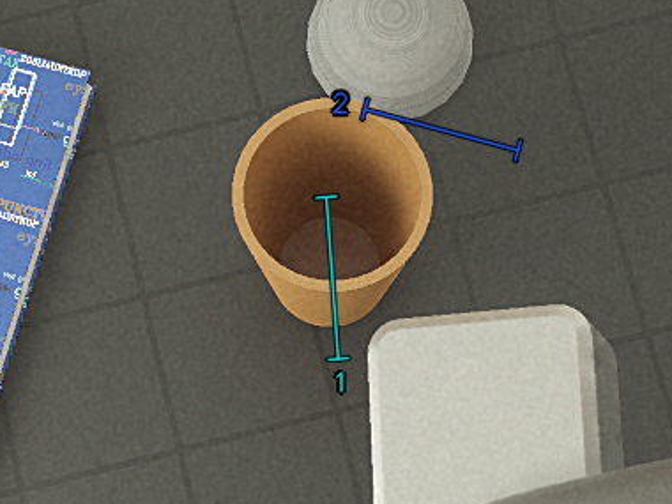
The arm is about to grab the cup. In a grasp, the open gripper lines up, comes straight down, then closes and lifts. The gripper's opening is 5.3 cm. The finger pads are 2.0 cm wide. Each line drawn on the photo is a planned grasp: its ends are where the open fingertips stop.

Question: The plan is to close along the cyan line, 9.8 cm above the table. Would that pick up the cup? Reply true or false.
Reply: true
